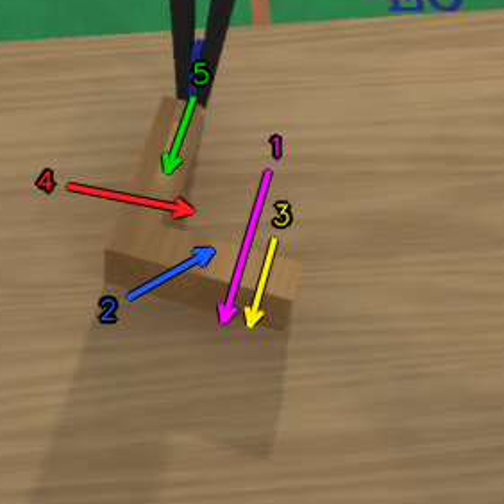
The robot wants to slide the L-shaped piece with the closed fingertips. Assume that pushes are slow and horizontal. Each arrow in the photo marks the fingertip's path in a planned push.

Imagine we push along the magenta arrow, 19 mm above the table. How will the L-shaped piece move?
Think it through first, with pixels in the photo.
The push goes from [268, 172] to [223, 321].
In the photo, it goes mostly down.
The center of mass is at [181, 227]. Projected to the push's height, it's at [182, 222].
The push's line passes right of the center of mass.
Pushing down, right of the center of mass, turns it clockwise.
Answer: It slides, and turns clockwise by about 30° (seen from above).
